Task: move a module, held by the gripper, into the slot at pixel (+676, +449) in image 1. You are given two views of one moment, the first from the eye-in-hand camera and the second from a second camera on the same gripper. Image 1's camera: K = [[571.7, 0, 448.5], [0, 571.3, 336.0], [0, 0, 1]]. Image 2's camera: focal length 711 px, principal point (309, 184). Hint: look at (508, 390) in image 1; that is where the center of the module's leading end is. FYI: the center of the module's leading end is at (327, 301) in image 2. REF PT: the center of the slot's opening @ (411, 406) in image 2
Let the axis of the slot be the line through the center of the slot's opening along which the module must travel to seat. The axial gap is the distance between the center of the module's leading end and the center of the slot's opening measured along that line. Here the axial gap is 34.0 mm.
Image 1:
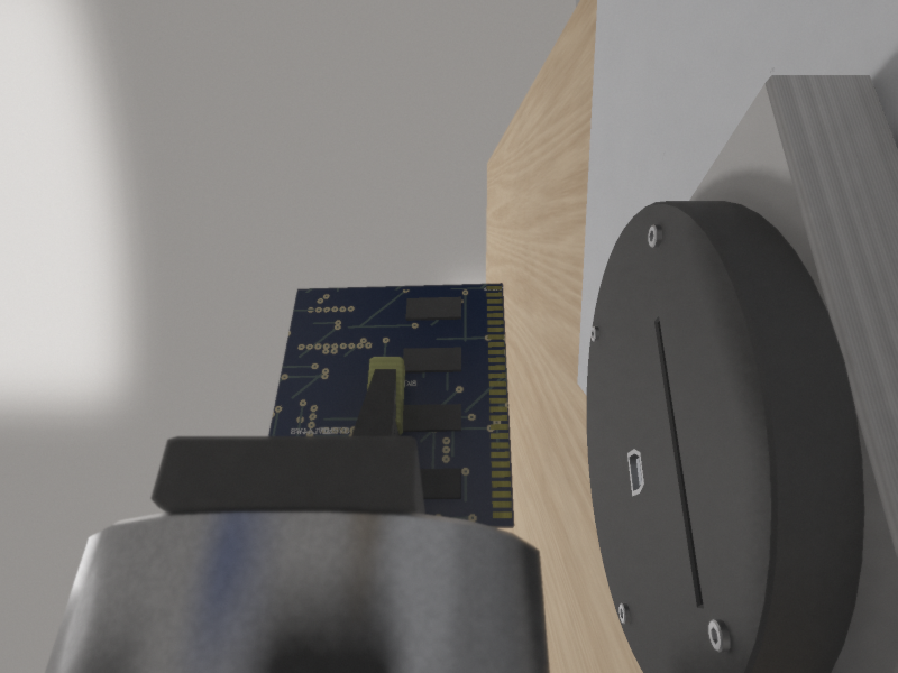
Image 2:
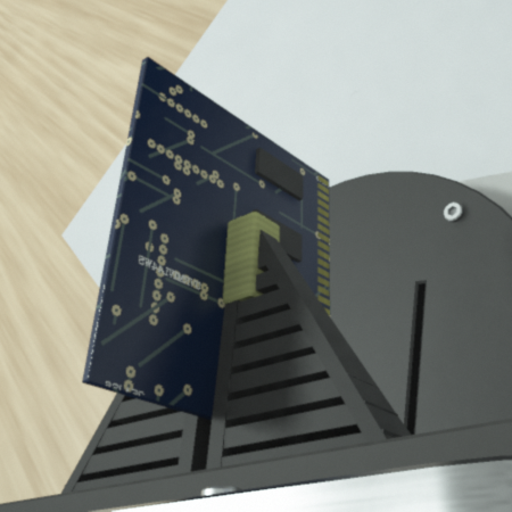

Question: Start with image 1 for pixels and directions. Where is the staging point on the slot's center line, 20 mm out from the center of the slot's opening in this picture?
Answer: (579, 449)
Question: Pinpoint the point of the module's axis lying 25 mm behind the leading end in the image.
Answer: (392, 392)
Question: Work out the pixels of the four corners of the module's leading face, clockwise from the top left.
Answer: (503, 285), (514, 521), (514, 523), (503, 289)
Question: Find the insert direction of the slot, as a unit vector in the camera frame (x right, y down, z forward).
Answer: [1.00, 0.00, 0.00]
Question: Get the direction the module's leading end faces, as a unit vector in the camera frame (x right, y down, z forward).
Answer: [1.00, -0.02, -0.06]
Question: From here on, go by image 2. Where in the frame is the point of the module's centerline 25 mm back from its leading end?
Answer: (238, 256)
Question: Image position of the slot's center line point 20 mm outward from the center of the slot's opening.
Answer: (362, 384)
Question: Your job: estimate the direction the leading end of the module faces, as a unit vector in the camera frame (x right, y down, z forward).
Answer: [0.65, 0.42, 0.63]
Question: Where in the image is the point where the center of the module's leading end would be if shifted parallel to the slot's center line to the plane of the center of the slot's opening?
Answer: (413, 349)
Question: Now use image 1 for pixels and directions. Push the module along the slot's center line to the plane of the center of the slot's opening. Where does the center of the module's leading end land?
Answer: (666, 390)
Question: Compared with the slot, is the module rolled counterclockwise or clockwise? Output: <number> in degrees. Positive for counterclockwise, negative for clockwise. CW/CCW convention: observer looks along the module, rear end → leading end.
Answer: +10
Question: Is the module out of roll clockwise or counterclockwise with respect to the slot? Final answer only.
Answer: Counterclockwise
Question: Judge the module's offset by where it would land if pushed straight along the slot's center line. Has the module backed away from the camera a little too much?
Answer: Yes
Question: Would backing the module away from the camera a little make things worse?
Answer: Yes
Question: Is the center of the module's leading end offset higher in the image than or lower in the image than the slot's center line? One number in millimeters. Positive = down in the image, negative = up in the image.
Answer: -12
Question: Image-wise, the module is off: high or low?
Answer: High
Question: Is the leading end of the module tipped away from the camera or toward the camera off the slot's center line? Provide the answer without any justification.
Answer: Toward
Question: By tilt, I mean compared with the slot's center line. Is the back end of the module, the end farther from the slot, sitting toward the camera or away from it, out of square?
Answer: Away from it
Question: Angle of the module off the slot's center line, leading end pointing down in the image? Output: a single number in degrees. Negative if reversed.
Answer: -1
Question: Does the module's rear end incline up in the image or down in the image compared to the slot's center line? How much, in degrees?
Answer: Down, 1 deg
